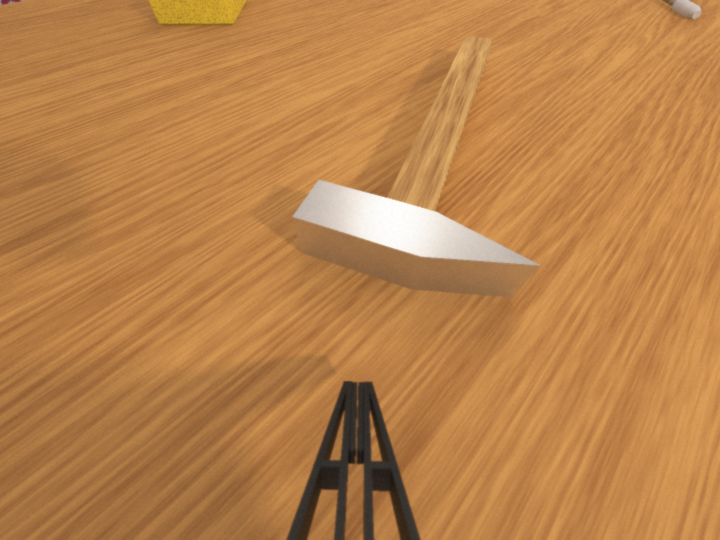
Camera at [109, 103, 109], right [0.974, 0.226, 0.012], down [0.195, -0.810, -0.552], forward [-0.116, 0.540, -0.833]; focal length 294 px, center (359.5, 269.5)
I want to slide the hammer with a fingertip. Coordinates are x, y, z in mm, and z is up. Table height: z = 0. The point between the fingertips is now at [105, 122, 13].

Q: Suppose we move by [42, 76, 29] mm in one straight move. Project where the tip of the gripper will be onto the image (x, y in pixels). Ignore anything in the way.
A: [524, 177]

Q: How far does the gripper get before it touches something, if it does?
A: All the way
